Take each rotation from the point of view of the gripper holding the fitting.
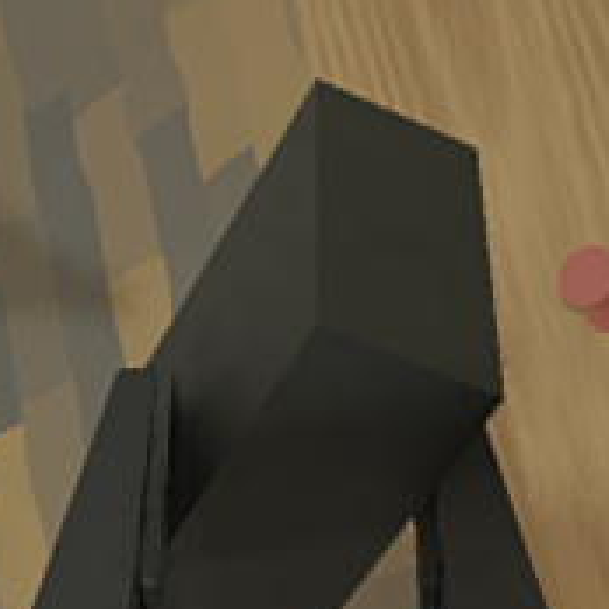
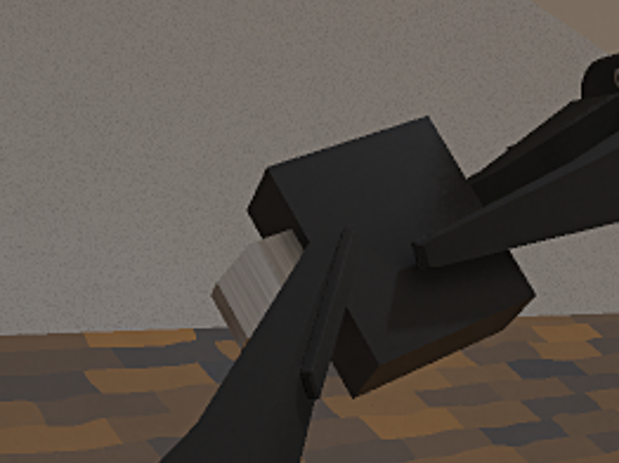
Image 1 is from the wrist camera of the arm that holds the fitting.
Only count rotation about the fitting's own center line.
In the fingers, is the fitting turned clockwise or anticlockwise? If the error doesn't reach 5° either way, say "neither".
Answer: Clockwise

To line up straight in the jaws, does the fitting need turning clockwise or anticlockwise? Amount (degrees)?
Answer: Anticlockwise, 27.5°
